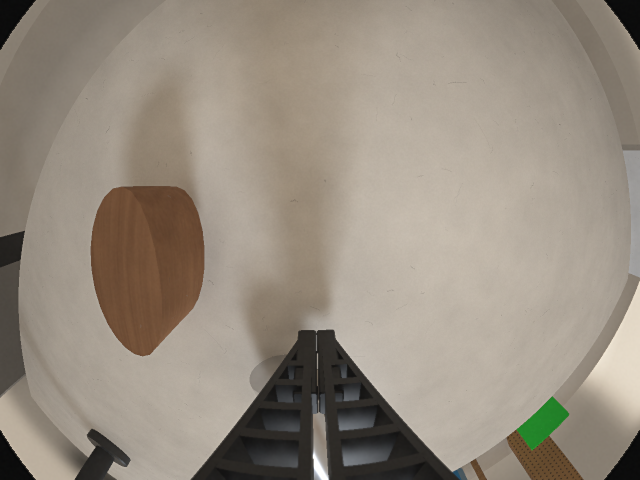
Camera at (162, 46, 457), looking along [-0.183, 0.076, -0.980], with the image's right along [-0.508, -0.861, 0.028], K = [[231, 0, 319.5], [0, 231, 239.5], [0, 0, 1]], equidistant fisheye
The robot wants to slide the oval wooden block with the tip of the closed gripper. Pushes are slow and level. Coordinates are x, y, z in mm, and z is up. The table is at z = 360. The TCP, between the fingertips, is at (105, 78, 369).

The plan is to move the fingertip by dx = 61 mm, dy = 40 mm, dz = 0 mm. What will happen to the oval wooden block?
It slides along with almost no turn.

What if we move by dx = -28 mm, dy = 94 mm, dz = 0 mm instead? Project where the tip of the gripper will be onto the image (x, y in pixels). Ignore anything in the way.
(217, 415)
